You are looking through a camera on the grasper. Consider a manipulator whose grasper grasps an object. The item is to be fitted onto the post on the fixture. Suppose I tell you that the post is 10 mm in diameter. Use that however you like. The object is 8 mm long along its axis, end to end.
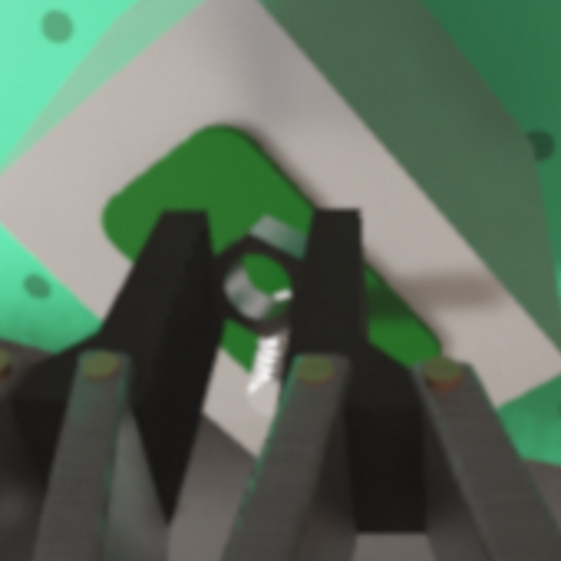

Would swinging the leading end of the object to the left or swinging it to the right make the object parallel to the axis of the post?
Left

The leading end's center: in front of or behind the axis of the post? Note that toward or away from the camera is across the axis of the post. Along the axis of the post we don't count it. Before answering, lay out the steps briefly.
Leading end at x=274, y=267, post at x=273, y=400
Gap along the axis ≈ 2.3 mm
Pushed straight on, it lands at x=276, y=259
Its miss has a component of 137.5 px toward the viewer
Scale that way ≈ 4.29 px/mm
Offset = 137.5 / 4.29 = 32.1 mm
So: In front

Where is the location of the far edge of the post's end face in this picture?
x=269, y=417

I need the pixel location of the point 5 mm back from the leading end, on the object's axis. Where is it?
x=265, y=279

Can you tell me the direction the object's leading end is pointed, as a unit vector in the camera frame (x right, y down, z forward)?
[0.15, -0.32, 0.94]

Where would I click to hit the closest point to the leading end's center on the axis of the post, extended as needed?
x=271, y=408

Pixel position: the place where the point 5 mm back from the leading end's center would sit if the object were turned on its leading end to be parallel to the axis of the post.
x=270, y=285
